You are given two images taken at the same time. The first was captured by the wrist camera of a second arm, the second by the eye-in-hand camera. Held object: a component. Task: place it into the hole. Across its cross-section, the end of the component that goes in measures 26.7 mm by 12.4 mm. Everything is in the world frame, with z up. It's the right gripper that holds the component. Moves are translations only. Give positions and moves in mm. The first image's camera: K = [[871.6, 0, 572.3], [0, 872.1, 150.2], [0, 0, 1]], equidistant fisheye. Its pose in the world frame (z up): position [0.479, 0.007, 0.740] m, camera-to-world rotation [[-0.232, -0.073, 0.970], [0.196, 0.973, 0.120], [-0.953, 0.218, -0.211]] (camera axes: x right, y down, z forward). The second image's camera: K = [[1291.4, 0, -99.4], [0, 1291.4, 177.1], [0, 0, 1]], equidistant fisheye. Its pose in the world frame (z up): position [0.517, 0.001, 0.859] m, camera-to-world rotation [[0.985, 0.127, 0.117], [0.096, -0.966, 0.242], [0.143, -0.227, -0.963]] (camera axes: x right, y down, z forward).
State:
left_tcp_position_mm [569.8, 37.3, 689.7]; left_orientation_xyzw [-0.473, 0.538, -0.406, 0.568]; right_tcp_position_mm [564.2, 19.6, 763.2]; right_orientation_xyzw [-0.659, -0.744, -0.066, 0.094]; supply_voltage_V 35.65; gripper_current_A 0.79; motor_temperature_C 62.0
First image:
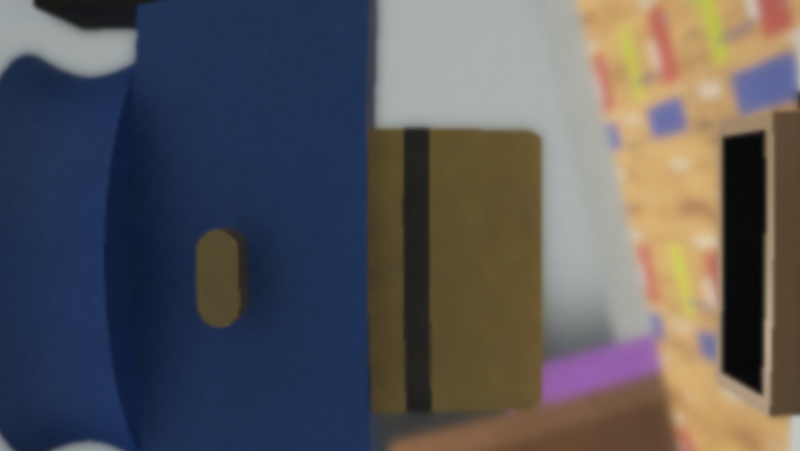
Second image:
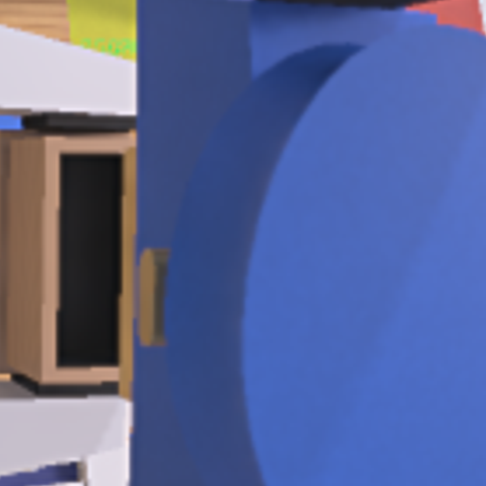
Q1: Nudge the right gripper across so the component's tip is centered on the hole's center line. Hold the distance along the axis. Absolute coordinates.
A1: [564.2, 19.4, 763.2]

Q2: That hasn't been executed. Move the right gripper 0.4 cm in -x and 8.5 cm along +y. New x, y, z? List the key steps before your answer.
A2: Now at [564.2, 19.6, 763.2]
Move by [-4.0, 85.0, 0.0]
x: 564.2 - 4.0 = 560.2
y: 19.6 + 85.0 = 104.6
z: 763.2 + 0.0 = 763.2
=> [560.2, 104.6, 763.2]
